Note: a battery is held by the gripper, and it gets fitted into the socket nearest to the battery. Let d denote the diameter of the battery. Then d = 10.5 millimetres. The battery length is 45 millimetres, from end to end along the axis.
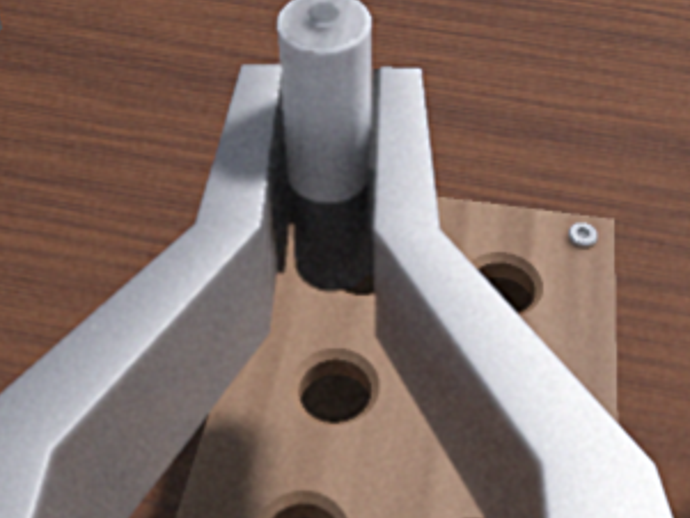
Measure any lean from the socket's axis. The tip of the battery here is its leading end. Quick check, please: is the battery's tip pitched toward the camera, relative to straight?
No
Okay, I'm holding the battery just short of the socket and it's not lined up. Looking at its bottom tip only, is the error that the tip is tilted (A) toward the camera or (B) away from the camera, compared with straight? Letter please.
B
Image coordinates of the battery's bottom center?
(332, 261)
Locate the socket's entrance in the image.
(335, 385)
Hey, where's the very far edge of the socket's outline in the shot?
(334, 354)
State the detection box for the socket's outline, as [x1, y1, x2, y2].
[298, 354, 371, 419]
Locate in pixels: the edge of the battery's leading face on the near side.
(333, 292)
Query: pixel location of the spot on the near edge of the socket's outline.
(335, 419)
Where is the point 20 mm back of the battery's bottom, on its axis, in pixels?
(329, 163)
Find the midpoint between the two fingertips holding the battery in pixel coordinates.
(332, 122)
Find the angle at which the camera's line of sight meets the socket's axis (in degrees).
35
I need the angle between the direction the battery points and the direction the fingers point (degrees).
90
